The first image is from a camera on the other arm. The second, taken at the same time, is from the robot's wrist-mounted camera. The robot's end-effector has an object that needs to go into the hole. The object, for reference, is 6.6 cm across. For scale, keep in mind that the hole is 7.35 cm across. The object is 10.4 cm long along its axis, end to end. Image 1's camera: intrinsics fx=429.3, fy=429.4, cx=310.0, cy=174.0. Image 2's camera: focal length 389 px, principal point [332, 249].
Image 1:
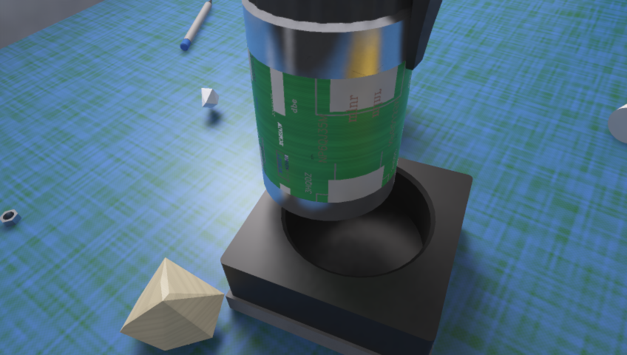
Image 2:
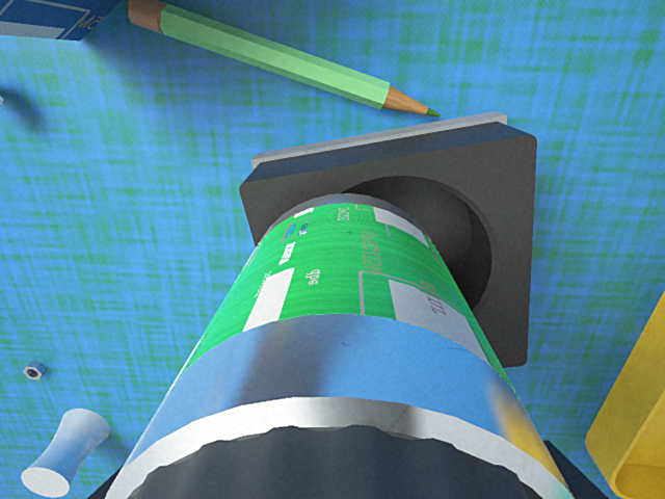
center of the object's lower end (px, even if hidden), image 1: [328, 174]
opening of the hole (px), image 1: [357, 209]
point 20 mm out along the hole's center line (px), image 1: [358, 183]
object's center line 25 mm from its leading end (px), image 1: [329, 135]
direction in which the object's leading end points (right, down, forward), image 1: [0.01, 0.73, 0.68]
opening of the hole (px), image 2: [395, 275]
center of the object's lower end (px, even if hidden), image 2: [345, 284]
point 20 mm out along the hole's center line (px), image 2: [401, 304]
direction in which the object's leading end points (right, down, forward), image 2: [0.04, -0.37, 0.93]
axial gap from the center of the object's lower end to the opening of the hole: 13.1 mm
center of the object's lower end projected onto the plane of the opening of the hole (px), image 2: [345, 266]
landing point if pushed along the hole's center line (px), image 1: [328, 191]
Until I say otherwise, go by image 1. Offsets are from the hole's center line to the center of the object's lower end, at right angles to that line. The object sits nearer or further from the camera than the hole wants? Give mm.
Further, 12.2 mm.
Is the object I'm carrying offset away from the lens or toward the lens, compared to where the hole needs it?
It's offset away from the lens.
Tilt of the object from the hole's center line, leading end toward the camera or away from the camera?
toward
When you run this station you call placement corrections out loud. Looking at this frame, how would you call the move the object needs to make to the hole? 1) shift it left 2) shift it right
2
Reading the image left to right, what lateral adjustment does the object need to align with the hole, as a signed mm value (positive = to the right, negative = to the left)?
+14.9 mm
